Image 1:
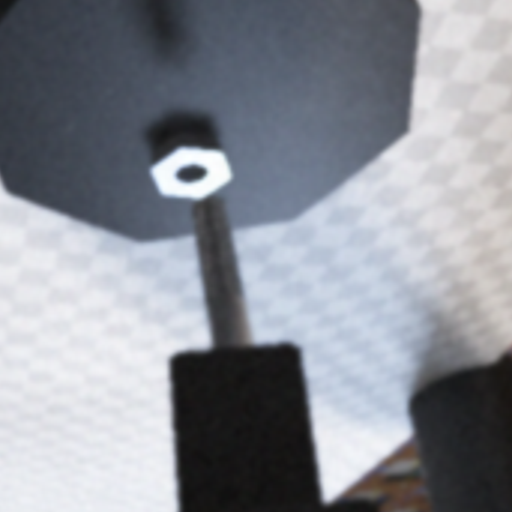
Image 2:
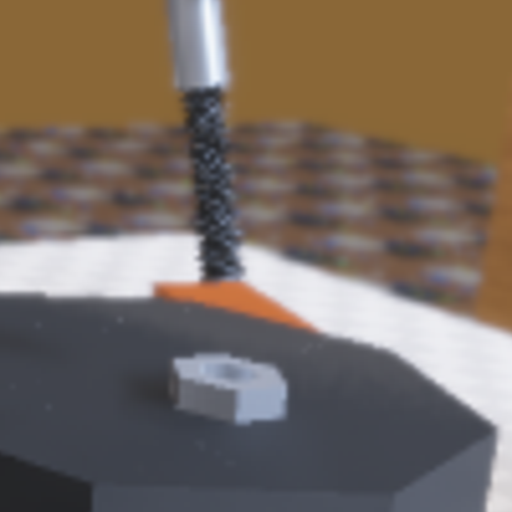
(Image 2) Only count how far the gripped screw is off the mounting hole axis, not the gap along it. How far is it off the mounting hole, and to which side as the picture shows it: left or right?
1.9 mm to the left
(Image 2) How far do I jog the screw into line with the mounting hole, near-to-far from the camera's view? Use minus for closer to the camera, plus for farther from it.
-3.3 mm
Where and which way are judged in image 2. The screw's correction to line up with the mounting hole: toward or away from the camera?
Toward
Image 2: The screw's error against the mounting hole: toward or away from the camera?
Away
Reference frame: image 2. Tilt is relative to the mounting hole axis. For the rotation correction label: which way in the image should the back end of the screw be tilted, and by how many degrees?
Right, 12.9°
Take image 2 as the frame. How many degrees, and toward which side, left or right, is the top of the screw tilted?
12.9 degrees, left
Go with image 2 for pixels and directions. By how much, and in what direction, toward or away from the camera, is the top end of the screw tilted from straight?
8.2° away from the camera
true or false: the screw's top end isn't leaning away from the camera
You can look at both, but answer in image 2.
false
